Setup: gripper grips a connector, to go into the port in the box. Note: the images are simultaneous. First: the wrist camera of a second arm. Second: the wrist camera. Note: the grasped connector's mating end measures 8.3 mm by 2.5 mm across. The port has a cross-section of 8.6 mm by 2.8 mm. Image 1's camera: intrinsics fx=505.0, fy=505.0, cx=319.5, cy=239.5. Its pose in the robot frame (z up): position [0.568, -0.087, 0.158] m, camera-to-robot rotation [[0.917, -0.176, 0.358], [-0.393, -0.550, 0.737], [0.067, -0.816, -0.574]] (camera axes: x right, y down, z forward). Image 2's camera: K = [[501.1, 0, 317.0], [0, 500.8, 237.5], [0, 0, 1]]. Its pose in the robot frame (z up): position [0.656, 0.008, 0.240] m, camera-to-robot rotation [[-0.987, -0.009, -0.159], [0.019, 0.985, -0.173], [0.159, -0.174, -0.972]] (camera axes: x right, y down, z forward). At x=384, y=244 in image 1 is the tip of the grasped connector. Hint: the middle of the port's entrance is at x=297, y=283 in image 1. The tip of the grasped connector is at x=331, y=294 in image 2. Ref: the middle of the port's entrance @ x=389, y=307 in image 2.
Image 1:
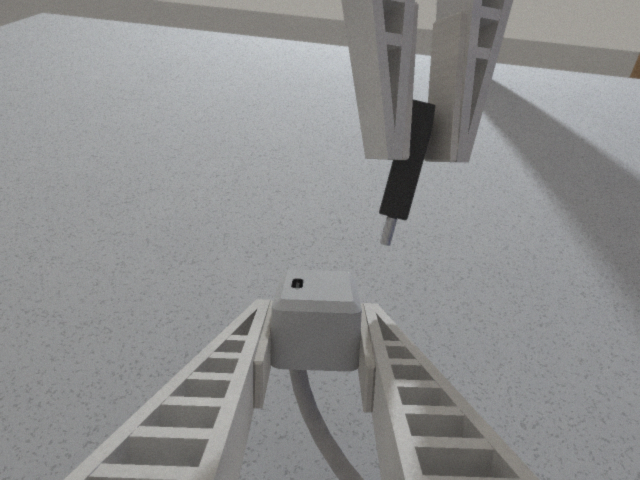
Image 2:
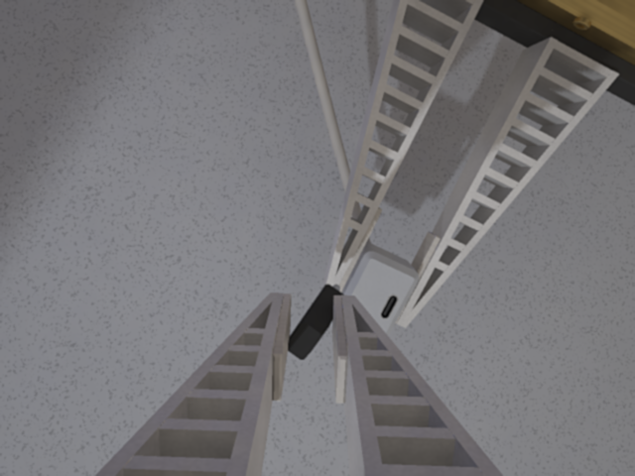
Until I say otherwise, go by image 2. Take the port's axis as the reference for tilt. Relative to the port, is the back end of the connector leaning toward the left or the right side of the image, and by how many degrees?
Toward the left side, 14 degrees
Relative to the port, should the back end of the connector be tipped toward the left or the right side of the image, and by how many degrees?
Toward the right side, 14 degrees
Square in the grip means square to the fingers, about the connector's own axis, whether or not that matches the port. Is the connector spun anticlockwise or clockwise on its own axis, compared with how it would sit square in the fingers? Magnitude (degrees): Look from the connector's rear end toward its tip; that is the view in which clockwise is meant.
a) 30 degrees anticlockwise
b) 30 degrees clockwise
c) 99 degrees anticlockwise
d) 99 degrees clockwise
b
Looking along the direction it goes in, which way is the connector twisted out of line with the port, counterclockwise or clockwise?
It's twisted 7° clockwise out of line.
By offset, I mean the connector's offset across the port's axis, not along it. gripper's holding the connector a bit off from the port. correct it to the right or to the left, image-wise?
to the right
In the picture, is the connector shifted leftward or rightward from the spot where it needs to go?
It's shifted leftward.
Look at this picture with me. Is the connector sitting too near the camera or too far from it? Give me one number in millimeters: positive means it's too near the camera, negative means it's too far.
+13.7 mm
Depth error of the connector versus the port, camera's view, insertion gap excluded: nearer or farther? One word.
nearer
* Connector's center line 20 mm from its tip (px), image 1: x=406, y=165
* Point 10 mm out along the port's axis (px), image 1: x=298, y=244
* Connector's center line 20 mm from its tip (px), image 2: x=316, y=318
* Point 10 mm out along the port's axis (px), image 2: x=394, y=317
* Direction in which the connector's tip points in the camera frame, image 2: [0.23, -0.22, 0.95]
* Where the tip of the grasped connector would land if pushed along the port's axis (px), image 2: x=330, y=284
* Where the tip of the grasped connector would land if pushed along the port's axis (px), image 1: x=382, y=284
